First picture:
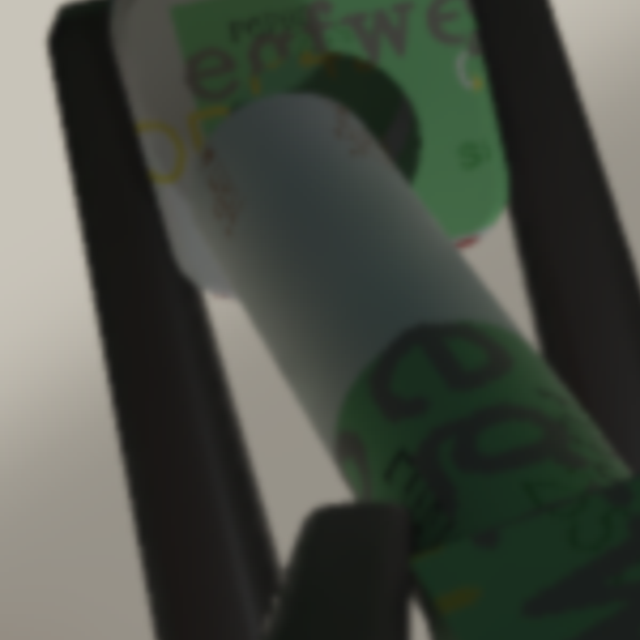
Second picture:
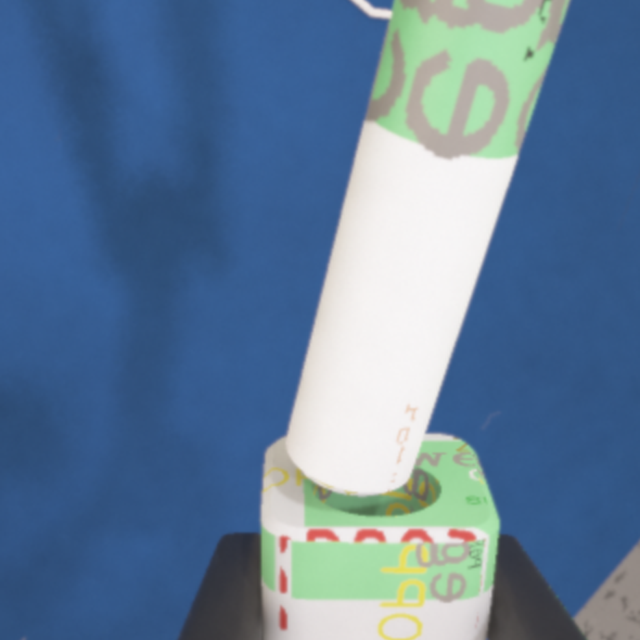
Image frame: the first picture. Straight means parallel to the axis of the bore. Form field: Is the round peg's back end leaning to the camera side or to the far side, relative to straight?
The back end leans 6.2° to the far side.

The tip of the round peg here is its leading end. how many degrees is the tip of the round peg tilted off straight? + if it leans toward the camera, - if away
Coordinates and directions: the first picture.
+6.2°

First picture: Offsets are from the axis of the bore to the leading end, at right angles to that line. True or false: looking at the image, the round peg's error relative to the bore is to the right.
False

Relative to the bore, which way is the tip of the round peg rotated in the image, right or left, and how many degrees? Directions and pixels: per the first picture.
Left, 12.7 degrees

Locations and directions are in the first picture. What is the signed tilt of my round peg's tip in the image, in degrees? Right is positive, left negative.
-12.7°

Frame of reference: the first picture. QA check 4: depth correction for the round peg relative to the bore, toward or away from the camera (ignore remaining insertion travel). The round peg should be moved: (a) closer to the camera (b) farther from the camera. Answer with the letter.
a

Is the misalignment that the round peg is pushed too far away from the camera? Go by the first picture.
Yes

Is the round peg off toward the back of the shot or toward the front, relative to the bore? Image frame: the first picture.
Toward the back
